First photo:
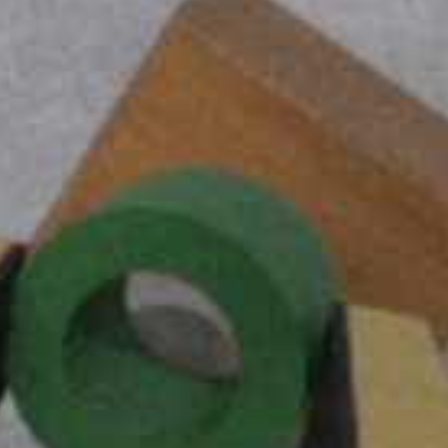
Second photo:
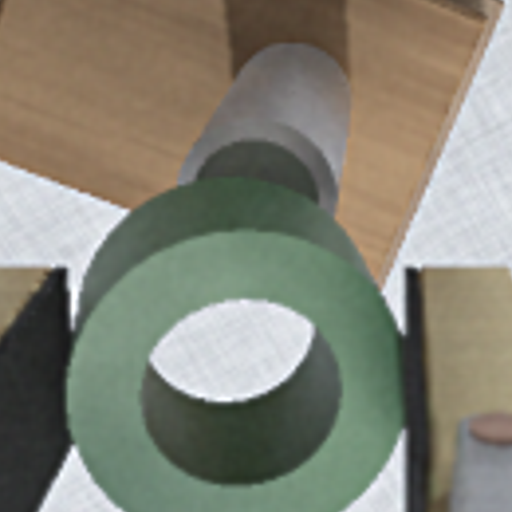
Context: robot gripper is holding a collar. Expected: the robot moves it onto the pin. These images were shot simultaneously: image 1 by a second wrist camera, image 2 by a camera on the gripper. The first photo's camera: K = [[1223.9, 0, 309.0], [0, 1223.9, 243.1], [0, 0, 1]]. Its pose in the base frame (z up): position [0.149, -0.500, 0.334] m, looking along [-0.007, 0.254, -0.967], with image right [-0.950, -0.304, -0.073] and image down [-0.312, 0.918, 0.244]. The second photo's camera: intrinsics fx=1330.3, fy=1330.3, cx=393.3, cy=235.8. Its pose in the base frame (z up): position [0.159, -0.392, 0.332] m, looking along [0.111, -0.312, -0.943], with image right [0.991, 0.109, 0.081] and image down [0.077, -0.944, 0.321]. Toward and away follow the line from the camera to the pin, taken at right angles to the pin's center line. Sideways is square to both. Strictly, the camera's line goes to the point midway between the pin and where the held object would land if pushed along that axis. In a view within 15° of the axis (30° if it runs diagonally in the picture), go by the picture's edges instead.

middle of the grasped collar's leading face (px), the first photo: [203, 300]
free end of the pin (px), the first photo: [165, 377]
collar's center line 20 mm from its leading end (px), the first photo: [155, 356]
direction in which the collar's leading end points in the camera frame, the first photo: [0.18, -0.26, 0.95]
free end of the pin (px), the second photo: [255, 202]
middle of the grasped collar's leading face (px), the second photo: [228, 320]
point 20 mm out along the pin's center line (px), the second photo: [235, 255]
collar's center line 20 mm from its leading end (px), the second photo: [241, 387]
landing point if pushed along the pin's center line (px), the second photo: [232, 308]
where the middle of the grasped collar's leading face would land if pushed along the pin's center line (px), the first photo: [206, 289]
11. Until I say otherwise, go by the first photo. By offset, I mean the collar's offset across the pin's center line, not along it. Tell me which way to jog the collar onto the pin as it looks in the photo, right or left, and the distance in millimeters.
Left, 2.1 millimeters
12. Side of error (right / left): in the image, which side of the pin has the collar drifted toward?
Right
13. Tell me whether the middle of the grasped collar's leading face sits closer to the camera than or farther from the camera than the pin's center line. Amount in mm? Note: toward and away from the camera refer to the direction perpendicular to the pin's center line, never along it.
closer, 13.2 mm
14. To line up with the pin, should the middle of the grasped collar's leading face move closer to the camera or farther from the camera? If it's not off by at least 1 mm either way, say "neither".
farther
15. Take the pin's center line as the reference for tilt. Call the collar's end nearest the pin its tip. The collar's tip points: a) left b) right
b
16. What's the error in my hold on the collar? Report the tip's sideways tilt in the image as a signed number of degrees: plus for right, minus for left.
10.5°
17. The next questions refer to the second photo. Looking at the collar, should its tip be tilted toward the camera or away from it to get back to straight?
toward
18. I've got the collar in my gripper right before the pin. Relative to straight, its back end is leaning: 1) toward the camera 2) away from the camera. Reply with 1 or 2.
1
